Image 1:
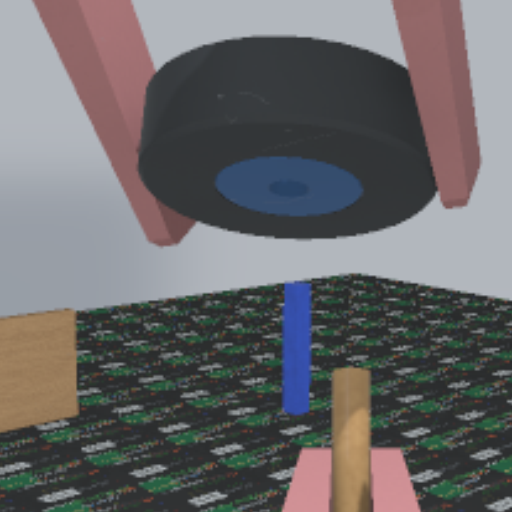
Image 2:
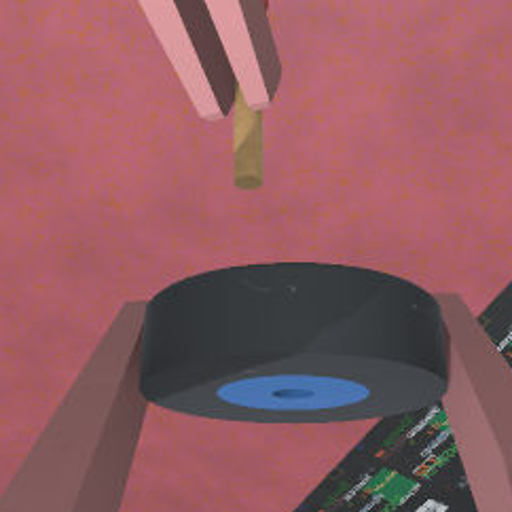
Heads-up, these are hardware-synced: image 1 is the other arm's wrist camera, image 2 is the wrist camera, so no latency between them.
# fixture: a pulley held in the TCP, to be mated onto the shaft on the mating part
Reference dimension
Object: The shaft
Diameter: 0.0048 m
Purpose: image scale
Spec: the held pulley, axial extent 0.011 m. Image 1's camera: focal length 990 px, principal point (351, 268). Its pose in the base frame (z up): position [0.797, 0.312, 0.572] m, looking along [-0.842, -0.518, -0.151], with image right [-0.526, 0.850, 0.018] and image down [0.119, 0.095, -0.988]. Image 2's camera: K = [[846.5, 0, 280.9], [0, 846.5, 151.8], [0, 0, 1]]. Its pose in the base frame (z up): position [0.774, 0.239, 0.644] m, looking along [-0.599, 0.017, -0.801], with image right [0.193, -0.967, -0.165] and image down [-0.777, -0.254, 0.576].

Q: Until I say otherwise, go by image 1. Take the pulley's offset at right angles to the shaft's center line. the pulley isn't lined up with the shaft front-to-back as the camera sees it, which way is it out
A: forward, toward the camera

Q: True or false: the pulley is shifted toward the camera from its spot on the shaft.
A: True

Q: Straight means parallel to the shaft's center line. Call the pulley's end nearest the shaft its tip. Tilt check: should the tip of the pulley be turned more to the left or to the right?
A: right

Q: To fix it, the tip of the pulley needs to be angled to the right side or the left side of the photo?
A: It needs to be angled to the right side.

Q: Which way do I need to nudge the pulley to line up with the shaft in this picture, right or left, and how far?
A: Right, 8.6 mm

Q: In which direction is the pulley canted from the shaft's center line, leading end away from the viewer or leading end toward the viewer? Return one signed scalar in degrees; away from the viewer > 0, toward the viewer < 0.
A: -1
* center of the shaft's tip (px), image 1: (351, 371)
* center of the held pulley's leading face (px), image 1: (288, 188)
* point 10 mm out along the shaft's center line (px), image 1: (351, 298)
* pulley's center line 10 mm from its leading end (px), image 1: (292, 122)
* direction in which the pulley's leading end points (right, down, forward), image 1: [-0.03, 0.95, -0.32]
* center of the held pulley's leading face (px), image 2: (292, 313)
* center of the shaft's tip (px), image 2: (248, 182)
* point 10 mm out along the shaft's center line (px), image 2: (248, 239)
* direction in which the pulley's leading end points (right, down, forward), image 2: [0.00, -0.88, 0.48]
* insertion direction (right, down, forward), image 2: [-0.02, -0.86, 0.50]
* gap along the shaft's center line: 24.3 mm
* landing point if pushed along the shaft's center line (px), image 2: (288, 161)
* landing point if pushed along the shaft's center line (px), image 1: (285, 365)

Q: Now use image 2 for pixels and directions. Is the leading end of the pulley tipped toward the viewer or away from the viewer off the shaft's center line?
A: toward

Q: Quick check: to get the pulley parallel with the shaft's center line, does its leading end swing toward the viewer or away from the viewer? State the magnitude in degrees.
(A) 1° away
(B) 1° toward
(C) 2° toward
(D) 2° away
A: D
